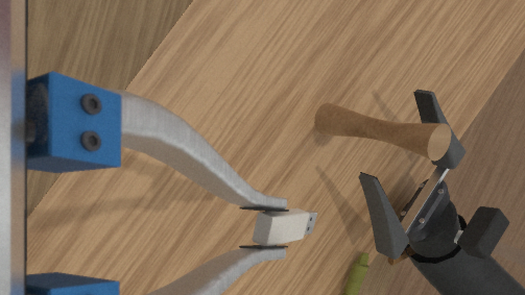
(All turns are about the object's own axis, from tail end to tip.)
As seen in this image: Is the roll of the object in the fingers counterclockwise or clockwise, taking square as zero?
clockwise

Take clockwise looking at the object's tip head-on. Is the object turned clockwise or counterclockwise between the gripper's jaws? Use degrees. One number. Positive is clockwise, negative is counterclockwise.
-18

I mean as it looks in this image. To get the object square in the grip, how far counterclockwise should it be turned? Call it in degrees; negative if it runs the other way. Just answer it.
18

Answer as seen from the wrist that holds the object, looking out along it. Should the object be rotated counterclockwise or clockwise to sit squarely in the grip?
counterclockwise
